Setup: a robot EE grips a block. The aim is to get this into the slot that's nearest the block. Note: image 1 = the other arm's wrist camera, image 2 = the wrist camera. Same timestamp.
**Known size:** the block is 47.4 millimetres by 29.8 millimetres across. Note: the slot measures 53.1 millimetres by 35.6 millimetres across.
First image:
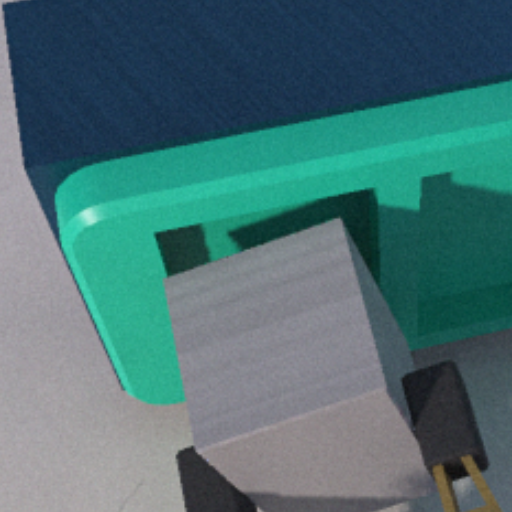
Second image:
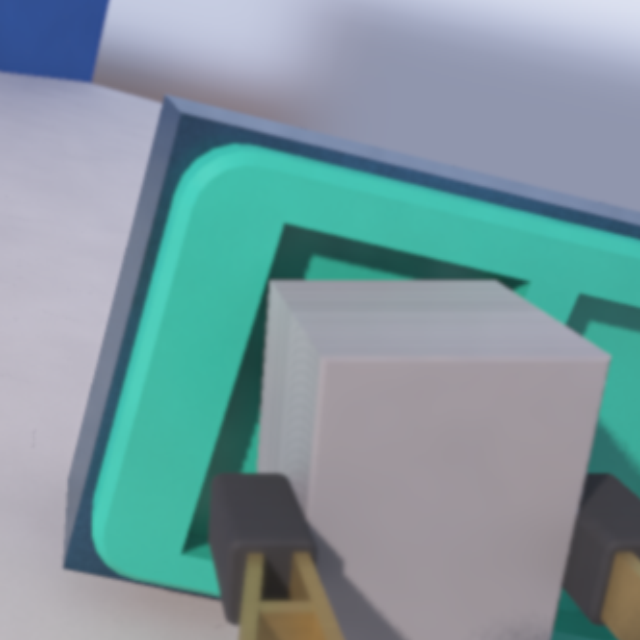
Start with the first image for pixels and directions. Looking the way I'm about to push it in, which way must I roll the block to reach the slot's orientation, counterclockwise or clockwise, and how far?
Clockwise, 13°.
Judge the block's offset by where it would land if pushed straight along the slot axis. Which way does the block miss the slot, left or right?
right
